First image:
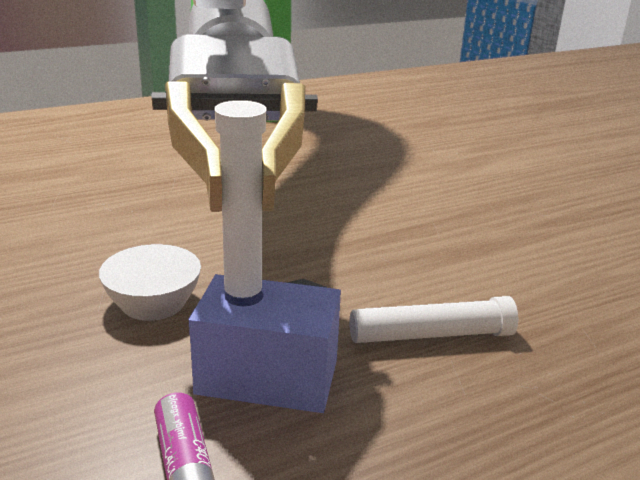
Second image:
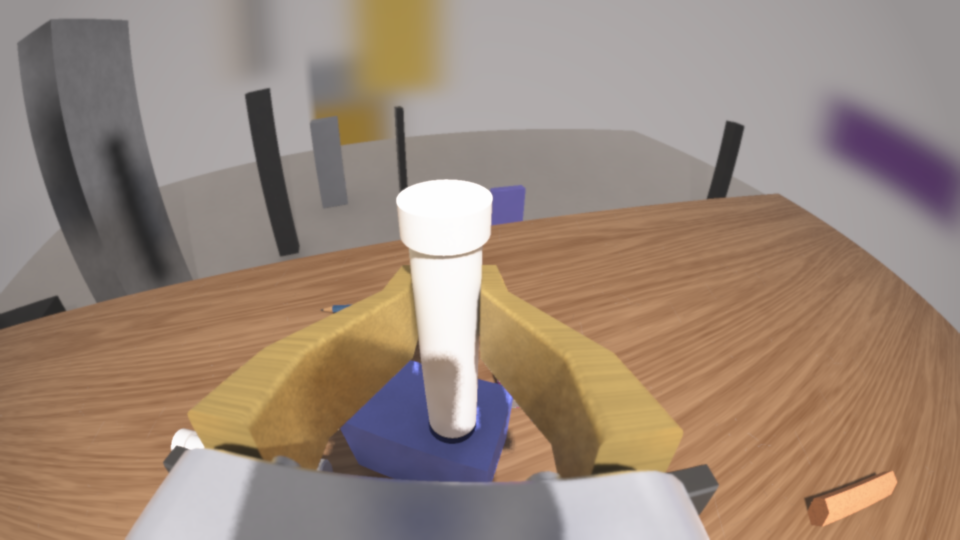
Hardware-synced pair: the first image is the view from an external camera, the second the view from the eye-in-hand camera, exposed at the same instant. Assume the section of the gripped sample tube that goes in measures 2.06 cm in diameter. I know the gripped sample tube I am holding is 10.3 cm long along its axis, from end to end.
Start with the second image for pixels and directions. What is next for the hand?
It's lined up and straight, so push it straight in.
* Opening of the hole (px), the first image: x=243, y=295
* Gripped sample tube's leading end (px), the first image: x=243, y=288
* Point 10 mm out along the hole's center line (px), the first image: x=243, y=280
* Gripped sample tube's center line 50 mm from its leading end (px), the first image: x=242, y=206
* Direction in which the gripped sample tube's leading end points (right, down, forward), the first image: [-0.04, 0.88, 0.48]
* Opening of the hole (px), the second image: x=452, y=423
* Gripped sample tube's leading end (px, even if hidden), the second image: x=452, y=419
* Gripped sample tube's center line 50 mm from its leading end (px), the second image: x=449, y=341
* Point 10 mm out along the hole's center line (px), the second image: x=451, y=411
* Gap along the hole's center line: 4.3 mm
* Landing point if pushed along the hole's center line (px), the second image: x=453, y=424
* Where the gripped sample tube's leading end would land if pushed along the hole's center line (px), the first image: x=243, y=295
